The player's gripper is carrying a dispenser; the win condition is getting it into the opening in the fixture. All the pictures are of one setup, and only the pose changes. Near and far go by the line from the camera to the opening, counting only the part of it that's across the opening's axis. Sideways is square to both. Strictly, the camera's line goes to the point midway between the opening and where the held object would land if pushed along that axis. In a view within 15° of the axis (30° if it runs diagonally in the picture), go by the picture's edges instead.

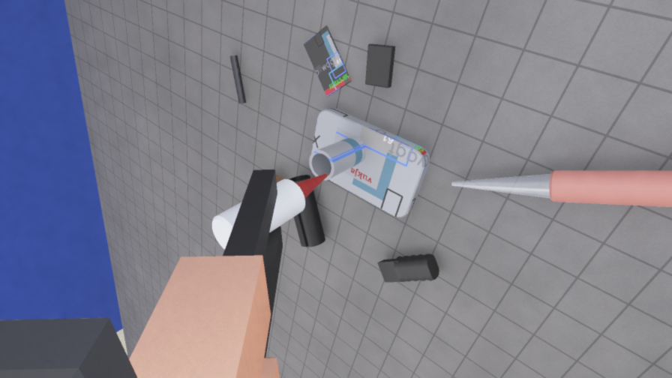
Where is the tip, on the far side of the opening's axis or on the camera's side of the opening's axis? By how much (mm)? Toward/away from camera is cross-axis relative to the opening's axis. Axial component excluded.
Camera's side, 7.4 mm
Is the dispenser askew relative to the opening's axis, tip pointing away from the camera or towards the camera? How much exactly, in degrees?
Towards, 5°
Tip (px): (326, 175)
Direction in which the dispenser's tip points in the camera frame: [0.61, -0.41, 0.68]

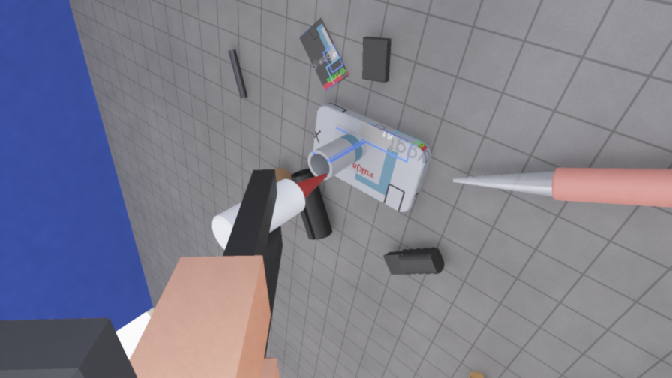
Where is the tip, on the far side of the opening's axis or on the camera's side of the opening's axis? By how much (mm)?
Camera's side, 7.4 mm
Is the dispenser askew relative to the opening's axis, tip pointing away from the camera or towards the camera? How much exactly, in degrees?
0°
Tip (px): (326, 175)
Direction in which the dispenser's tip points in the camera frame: [0.61, -0.41, 0.68]

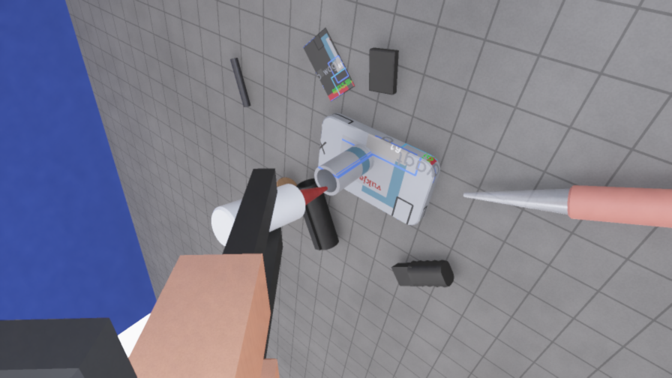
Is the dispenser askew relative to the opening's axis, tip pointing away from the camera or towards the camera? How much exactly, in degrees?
Away, 7°
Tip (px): (326, 188)
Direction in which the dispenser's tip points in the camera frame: [0.62, -0.25, 0.75]

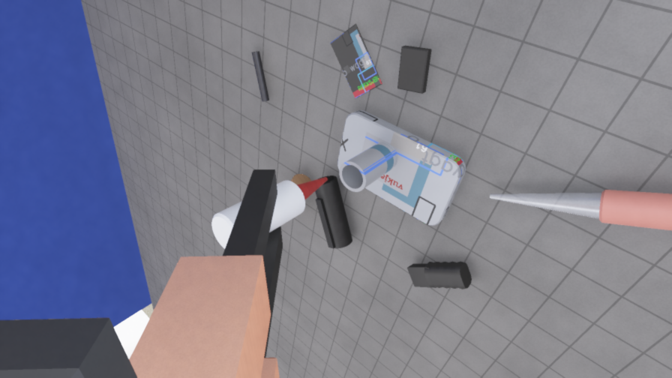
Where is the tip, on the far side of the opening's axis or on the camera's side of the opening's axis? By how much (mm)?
Far side, 7.1 mm
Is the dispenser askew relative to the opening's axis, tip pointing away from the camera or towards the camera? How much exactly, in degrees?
Away, 1°
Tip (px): (325, 178)
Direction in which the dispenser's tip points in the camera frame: [0.61, -0.36, 0.70]
